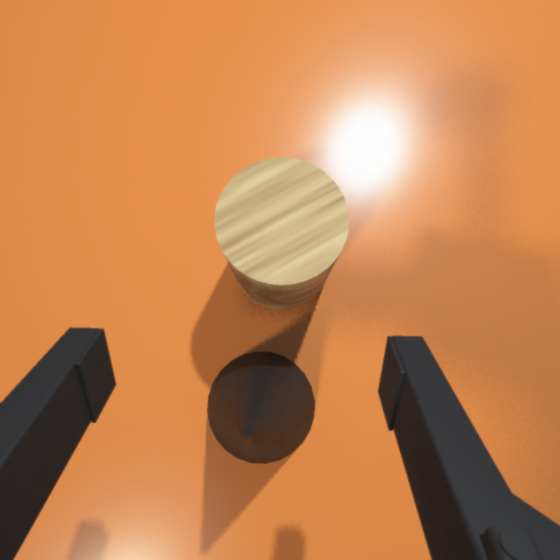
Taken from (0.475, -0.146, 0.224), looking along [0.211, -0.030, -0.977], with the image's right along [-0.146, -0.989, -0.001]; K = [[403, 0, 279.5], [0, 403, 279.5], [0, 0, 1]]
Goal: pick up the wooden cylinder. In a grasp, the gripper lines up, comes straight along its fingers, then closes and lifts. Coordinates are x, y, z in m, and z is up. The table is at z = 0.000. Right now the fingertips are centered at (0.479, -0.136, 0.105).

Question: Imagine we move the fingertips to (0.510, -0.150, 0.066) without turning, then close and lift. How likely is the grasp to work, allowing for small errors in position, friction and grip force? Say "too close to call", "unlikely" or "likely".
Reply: unlikely

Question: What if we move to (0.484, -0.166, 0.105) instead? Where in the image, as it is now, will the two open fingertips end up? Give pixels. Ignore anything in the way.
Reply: (211, 324) and (478, 331)

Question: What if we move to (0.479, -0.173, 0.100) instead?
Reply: (237, 340) and (495, 346)
